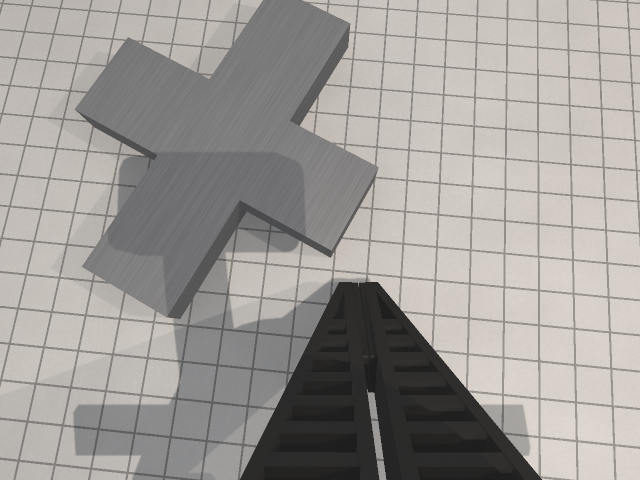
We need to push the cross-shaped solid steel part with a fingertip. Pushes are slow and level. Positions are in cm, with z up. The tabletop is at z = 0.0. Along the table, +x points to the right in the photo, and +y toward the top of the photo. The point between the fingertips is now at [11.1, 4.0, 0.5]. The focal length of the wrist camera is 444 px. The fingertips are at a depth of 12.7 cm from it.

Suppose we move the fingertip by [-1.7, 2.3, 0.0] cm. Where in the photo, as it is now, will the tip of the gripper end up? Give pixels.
[298, 219]

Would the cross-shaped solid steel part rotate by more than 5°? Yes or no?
No

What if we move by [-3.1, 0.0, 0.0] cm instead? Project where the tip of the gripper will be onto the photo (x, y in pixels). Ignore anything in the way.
[250, 297]

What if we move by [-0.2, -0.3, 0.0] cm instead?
[352, 307]
